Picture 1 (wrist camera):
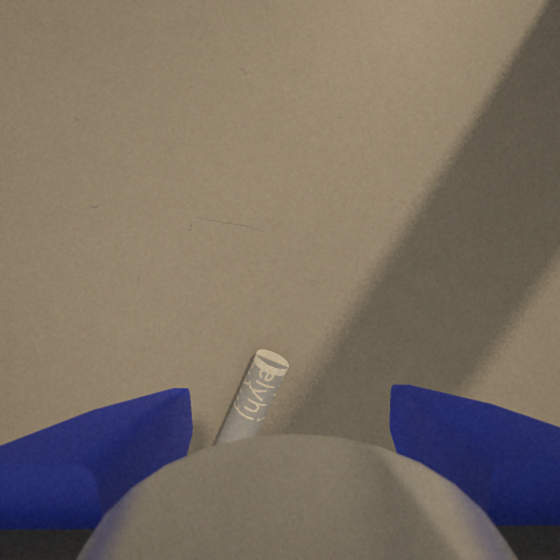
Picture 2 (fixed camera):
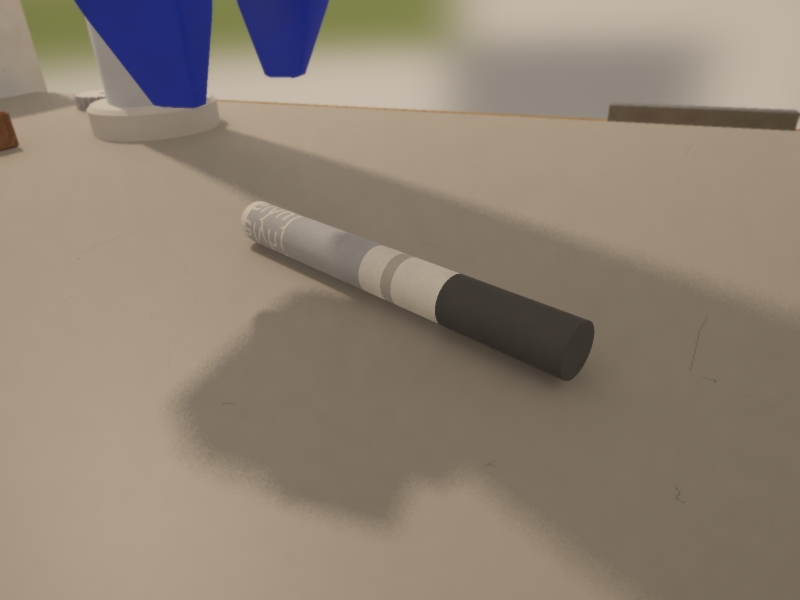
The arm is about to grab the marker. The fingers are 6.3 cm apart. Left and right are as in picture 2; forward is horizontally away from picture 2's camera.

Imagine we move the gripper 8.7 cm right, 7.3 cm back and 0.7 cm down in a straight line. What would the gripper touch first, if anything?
Nothing
